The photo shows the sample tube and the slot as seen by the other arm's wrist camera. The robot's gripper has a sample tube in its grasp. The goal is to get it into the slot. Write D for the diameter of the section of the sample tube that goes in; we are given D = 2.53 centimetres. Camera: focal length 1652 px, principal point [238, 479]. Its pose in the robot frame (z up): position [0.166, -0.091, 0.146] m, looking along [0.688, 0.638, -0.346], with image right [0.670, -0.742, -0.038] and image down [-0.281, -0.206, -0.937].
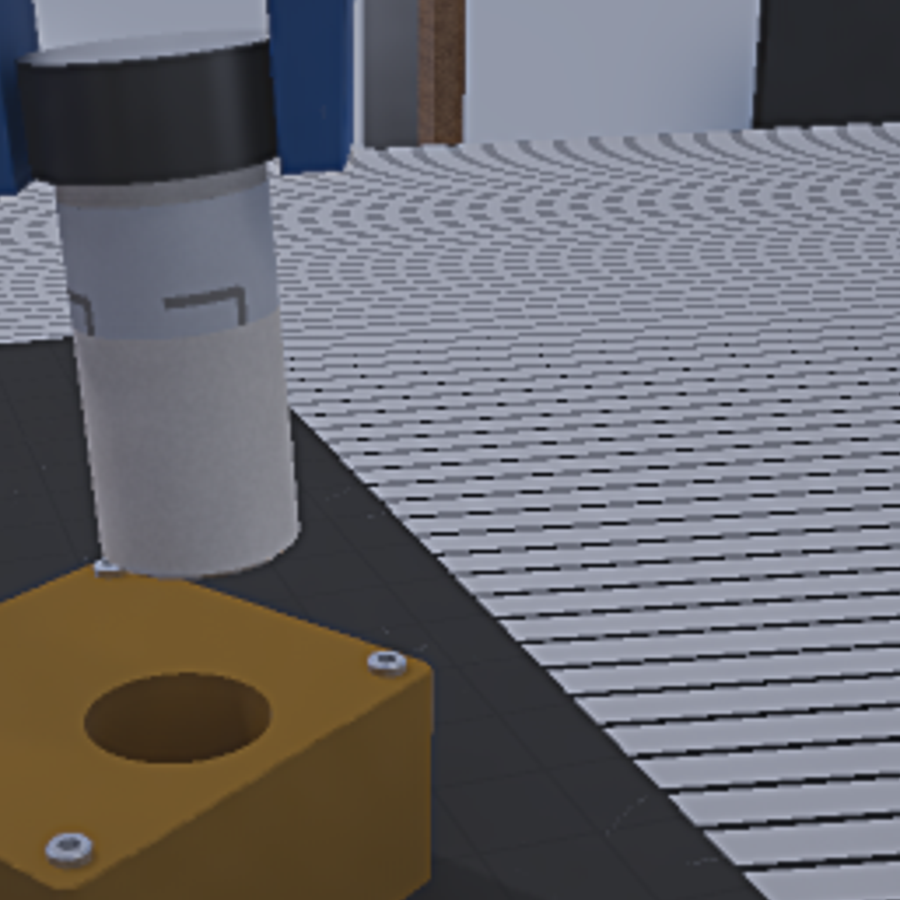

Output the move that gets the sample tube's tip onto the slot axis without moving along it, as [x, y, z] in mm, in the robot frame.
[4.3, 10.4, 0.0]
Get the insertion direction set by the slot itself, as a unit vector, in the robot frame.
[0.00, 0.00, -1.00]
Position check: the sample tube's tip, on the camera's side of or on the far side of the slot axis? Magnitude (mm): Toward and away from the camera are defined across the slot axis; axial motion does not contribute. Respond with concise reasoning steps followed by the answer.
Lower end at [201, 543], slot at [178, 716]
Gap along the axis ≈ 30.1 mm
Pushed straight in, it lands at [211, 751]
Its miss has a component of 37.1 px towards the camera
Scale that way ≈ 3.57 px/mm
Offset = 37.1 / 3.57 = 10.4 mm
Answer: Camera's side, 10.4 mm
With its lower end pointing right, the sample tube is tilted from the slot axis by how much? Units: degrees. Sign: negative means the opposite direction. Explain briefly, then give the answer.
Lower end at [201, 543]
50 mm back along its center line: [158, 150]
If it were straight, that would be at [181, 149]
The difference has a component of 23.6 px left
At about 8.53 px/mm, that's 23.6 / 8.53 = 2.8 mm
Its tail end leans asin(2.8 / 50) = 3° that way, so its lower end points right
Answer: +3
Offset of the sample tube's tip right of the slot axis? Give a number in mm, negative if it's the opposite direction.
+4.3
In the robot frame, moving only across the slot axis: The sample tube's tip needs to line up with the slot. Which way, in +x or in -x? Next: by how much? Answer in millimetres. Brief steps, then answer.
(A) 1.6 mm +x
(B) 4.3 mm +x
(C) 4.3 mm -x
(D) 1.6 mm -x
Move right ≈ -4.3 mm, along [0.71, -0.71, 0.00]
Move away from the camera ≈ 10.4 mm, along [0.71, 0.71, 0.00]
x: -4.3 × 0.71 + 10.4 × 0.71 = 4.3 mm
Answer: B
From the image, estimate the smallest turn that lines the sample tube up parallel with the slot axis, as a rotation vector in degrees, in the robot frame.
[3, 2, 0]
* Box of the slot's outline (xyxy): [84, 673, 272, 764]
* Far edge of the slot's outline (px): [176, 673]
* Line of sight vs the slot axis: 62°
